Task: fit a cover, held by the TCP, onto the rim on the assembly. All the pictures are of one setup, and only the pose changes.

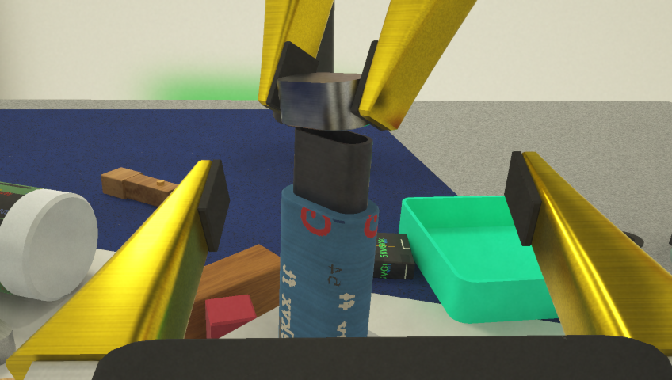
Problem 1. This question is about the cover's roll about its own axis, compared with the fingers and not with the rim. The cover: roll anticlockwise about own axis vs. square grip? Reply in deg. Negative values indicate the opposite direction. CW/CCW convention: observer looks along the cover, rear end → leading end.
-7

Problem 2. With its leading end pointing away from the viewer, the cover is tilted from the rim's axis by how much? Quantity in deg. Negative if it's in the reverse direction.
-4

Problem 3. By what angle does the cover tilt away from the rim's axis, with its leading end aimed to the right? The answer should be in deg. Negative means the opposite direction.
9
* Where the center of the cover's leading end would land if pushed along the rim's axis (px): (325, 134)
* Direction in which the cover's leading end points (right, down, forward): [0.10, 0.95, 0.31]
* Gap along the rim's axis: 4 mm

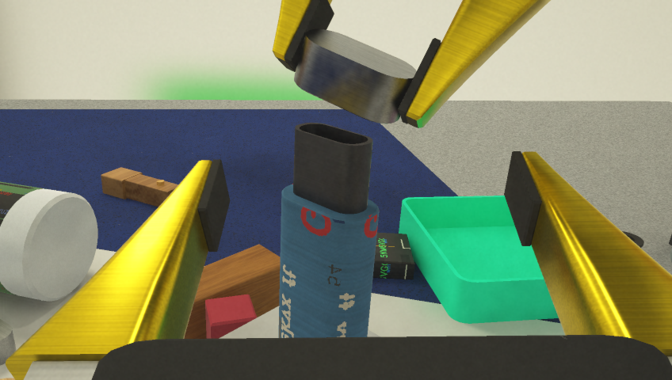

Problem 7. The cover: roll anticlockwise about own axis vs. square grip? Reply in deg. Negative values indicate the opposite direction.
0

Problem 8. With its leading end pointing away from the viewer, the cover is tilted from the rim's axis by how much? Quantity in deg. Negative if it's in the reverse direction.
10

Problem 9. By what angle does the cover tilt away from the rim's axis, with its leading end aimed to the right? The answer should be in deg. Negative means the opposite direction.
-14
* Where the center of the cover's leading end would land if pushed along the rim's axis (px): (343, 143)
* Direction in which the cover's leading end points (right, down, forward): [-0.28, 0.81, 0.52]
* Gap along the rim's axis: 13 mm

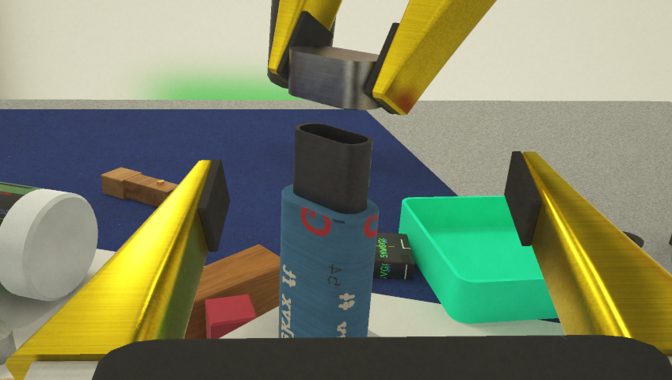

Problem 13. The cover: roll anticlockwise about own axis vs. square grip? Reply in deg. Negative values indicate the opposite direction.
0

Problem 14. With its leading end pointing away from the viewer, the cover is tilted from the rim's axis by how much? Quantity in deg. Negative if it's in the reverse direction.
0

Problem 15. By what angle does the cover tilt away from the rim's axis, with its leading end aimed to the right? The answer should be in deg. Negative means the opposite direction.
0
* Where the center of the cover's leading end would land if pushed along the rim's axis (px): (333, 133)
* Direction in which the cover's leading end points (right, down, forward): [-0.05, 0.93, 0.37]
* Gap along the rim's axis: 11 mm

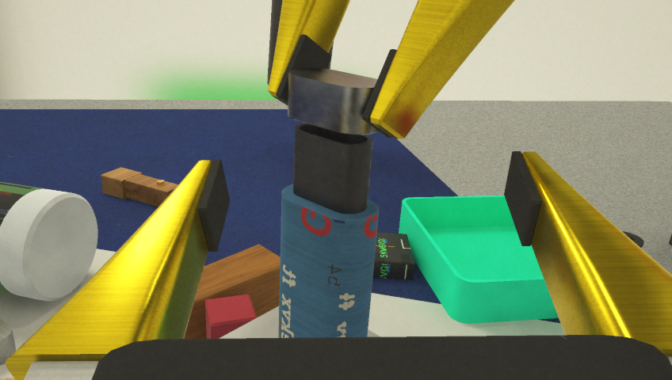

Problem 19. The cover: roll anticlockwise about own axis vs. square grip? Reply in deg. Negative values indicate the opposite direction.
0

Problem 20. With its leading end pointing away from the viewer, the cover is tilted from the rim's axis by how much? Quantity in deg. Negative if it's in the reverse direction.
0

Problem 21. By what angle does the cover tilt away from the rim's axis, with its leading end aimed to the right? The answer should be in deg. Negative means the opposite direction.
0
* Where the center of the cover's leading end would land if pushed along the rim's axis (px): (332, 133)
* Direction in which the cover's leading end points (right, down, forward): [-0.05, 0.93, 0.37]
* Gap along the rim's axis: 4 mm

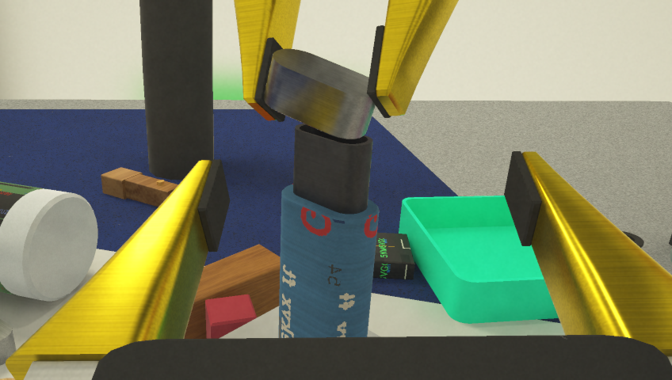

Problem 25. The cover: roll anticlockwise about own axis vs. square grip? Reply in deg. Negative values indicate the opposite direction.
1

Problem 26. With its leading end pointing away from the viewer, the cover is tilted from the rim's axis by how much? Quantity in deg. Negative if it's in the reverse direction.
11

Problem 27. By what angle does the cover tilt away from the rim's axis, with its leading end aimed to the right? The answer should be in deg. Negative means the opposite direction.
-12
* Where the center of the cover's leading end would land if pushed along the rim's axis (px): (313, 137)
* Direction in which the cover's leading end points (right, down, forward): [-0.26, 0.81, 0.53]
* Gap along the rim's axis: 7 mm

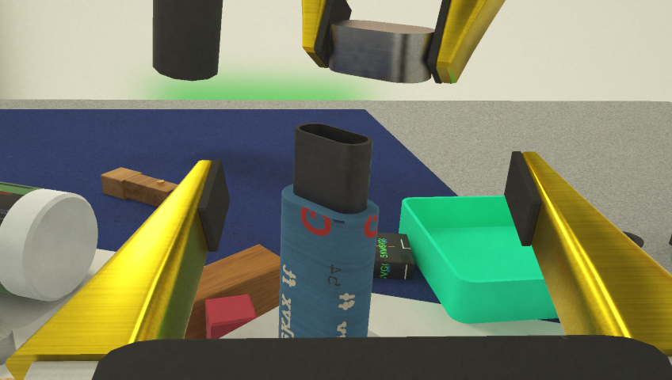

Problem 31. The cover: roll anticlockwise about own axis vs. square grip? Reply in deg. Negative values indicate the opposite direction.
-11

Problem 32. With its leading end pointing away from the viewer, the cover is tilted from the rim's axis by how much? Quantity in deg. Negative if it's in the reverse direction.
2

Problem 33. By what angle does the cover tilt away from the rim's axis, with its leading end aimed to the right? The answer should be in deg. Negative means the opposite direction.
1
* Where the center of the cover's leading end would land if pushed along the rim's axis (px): (373, 133)
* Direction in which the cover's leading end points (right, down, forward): [-0.03, 0.91, 0.40]
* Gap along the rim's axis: 18 mm

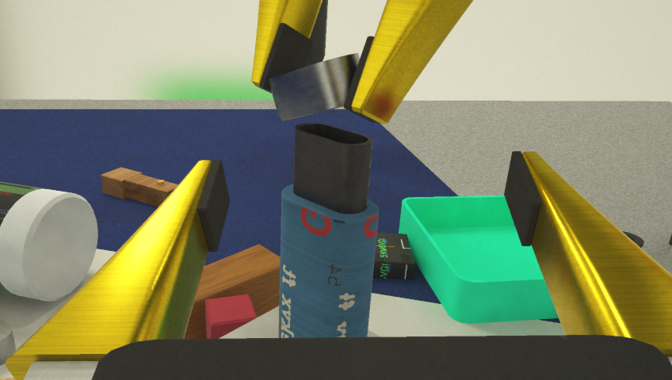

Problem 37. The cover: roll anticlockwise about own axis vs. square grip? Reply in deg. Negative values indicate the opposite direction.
1

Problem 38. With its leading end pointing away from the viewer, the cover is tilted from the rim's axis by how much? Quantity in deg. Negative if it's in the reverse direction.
-12

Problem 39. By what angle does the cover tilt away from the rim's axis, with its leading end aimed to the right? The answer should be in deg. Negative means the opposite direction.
18
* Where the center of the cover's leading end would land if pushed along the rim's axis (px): (322, 130)
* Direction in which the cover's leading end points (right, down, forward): [0.26, 0.95, 0.17]
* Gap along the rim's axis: 6 mm
